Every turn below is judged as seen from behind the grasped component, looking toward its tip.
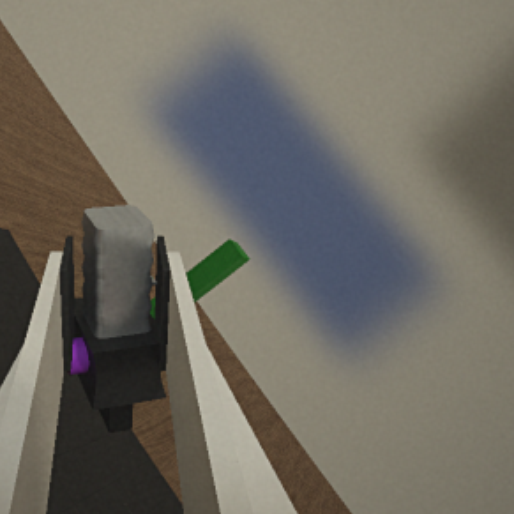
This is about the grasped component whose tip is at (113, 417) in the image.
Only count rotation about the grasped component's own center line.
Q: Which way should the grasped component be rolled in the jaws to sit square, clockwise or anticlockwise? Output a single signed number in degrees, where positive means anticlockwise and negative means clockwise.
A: -16
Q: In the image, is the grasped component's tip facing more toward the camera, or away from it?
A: away
